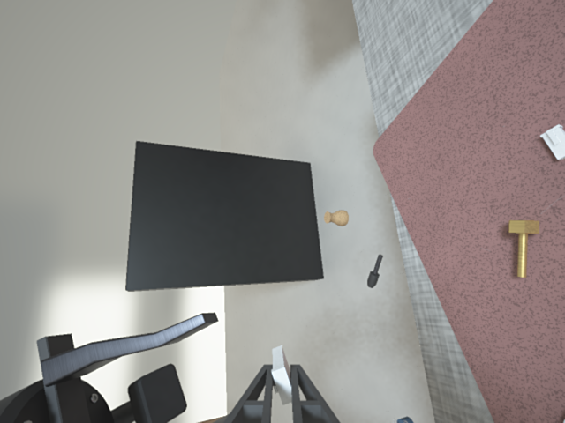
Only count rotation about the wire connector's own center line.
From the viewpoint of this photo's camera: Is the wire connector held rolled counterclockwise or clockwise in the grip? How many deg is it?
counterclockwise, 19 degrees

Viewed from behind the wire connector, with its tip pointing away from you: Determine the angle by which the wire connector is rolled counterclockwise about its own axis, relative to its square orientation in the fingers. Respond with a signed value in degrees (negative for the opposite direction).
19
